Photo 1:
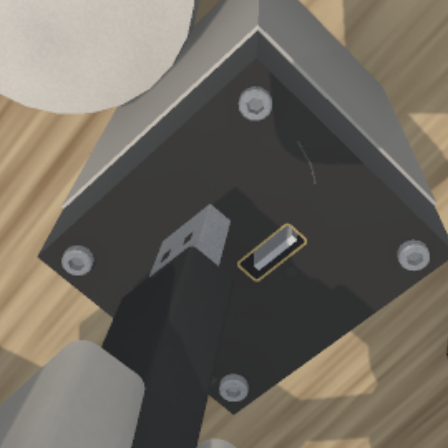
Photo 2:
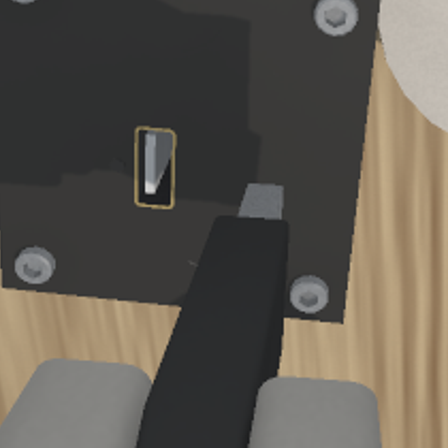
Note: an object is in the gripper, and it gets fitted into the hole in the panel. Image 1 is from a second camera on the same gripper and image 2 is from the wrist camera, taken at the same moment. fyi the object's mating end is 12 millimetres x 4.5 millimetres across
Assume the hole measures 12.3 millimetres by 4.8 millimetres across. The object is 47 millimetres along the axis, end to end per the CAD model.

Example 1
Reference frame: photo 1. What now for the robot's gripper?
Swing the object's back end 6° right and 7° to the near side, pivoting on its leading end. Shift the object 13.1 mm right and 10.8 mm to the far side. Then slide it straight in.
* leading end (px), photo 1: (196, 230)
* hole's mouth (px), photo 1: (271, 252)
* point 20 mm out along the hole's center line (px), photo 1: (272, 335)
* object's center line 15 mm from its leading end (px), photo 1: (171, 304)
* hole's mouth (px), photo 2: (154, 168)
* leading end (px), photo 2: (263, 227)
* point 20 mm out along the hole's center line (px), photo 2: (107, 269)
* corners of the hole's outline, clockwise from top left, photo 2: (138, 128), (172, 132), (170, 206), (137, 203)
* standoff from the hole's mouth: 10.6 mm
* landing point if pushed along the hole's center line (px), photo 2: (274, 177)
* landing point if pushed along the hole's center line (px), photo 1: (202, 195)

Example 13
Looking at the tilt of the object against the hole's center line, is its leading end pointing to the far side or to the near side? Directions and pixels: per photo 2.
far side

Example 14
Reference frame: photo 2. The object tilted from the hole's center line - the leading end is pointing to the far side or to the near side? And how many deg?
far side, 9°
